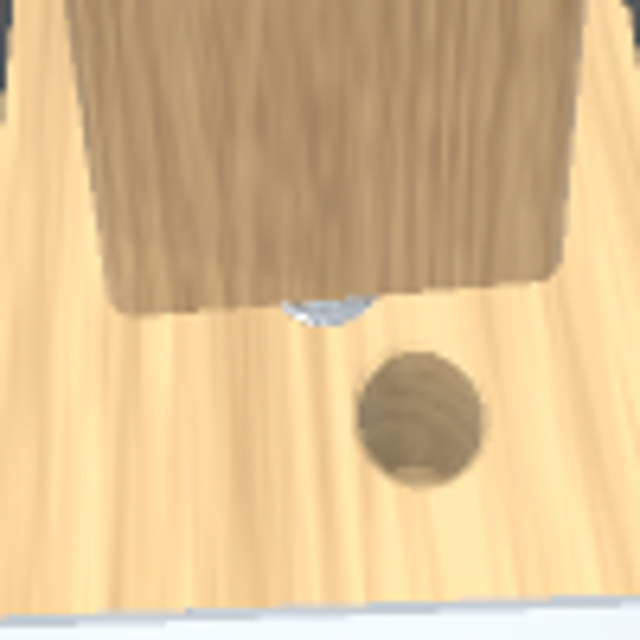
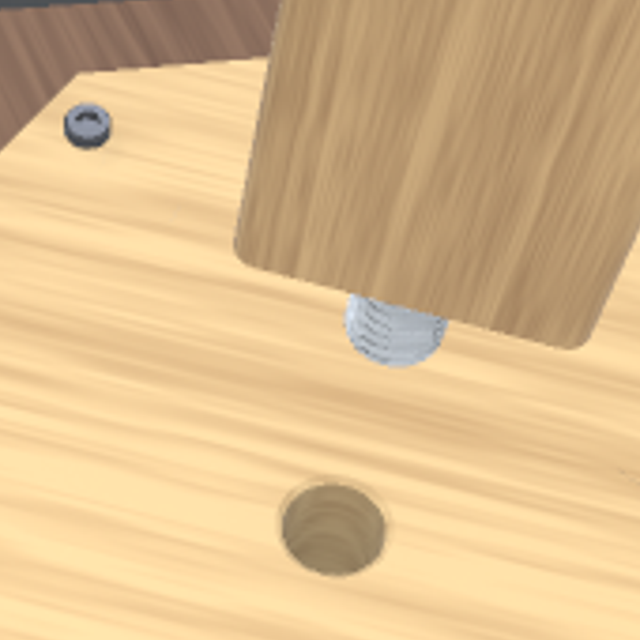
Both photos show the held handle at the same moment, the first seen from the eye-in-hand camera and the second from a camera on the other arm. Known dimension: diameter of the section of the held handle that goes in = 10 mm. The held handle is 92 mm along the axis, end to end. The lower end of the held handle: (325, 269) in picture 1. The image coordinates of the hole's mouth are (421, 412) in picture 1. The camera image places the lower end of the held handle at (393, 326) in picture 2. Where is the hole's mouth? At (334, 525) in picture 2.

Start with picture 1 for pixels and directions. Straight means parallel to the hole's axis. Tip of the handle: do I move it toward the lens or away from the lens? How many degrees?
Away from the lens, 2°

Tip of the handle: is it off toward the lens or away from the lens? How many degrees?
Toward the lens, 2°
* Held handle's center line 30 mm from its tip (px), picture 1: (318, 34)
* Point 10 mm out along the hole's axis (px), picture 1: (422, 355)
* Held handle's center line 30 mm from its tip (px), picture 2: (463, 108)
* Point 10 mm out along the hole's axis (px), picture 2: (348, 473)
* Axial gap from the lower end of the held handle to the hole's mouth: 24.1 mm
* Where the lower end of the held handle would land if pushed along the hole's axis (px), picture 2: (357, 465)
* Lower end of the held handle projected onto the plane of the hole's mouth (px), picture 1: (331, 413)

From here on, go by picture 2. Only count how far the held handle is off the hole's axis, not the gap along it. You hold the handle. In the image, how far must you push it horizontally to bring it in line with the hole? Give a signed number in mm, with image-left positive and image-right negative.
+0.7 mm

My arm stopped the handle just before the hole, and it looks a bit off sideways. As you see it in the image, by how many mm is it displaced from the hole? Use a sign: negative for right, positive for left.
-0.7 mm
